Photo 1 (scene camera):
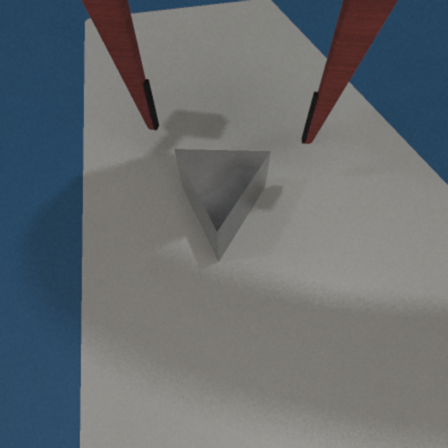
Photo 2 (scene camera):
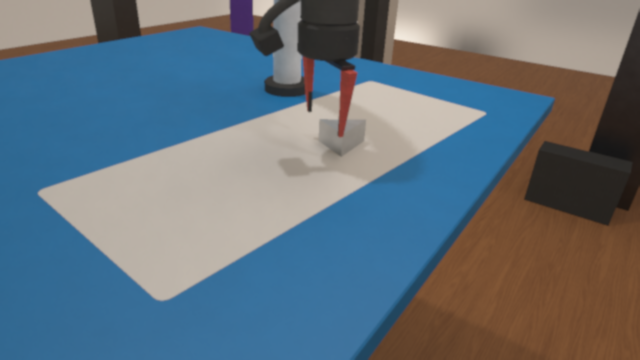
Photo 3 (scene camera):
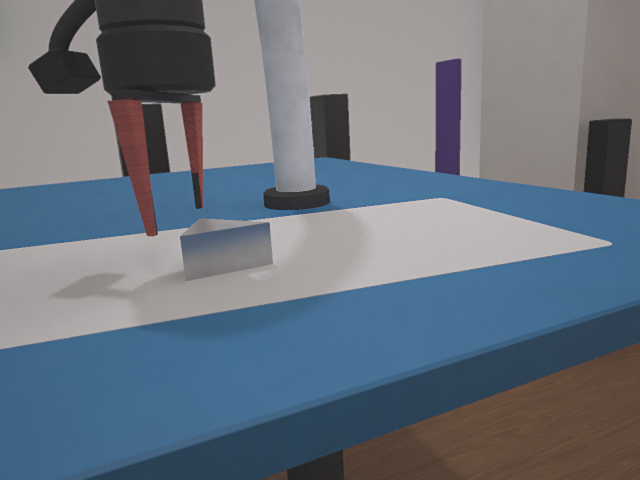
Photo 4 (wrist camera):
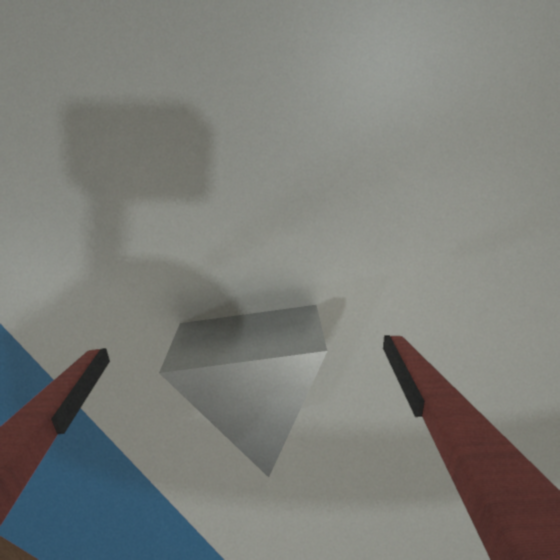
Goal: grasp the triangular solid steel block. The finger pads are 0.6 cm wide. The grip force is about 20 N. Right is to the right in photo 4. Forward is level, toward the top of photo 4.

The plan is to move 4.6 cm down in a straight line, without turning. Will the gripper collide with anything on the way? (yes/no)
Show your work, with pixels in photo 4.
Path of the gripper's tip: (246, 347) to (252, 289)
Height above the table: 4.0 cm to -0.5 cm
After 4.1 cm, a finger hits the table at (358, 294).
Answer: yes
